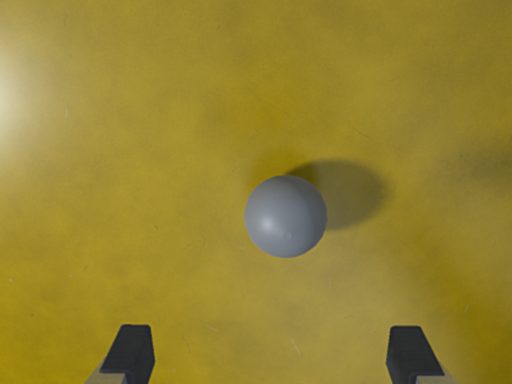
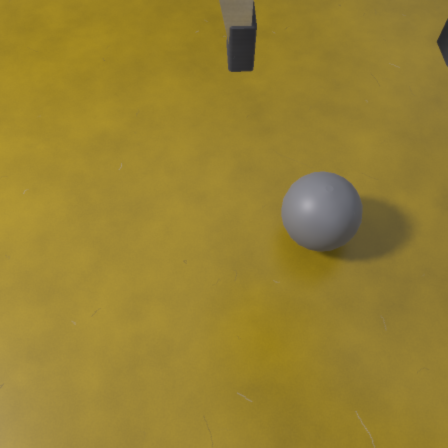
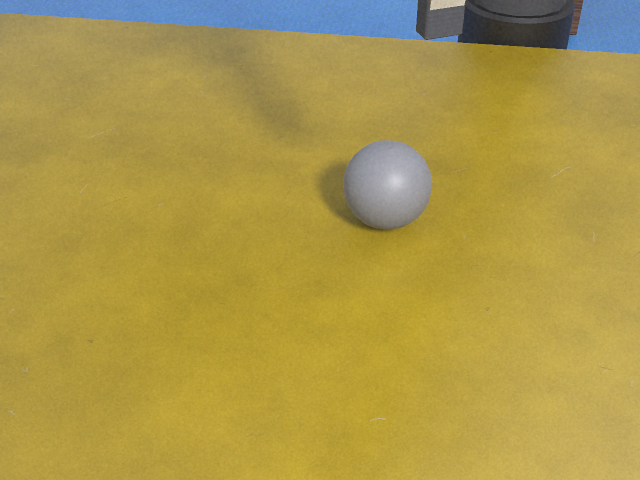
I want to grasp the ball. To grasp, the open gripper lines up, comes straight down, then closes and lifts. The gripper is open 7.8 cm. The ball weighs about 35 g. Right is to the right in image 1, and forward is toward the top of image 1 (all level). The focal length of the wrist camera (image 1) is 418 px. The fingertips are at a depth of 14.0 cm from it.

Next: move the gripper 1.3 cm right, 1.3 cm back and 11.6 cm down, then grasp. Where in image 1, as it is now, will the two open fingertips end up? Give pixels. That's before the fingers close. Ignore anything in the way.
(224, 225) and (354, 224)

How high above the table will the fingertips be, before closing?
1.9 cm

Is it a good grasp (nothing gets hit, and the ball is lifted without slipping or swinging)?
Yes

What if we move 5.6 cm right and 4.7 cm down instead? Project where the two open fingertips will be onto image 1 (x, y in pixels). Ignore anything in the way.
(308, 270) and (490, 270)

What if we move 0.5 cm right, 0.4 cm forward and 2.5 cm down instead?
(180, 291) and (383, 291)

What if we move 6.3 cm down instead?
(186, 250) and (352, 250)

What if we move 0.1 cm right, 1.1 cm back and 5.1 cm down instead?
(186, 283) and (358, 284)

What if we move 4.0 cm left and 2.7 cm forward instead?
(19, 274) and (267, 275)

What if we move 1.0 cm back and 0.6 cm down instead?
(160, 354) and (379, 355)
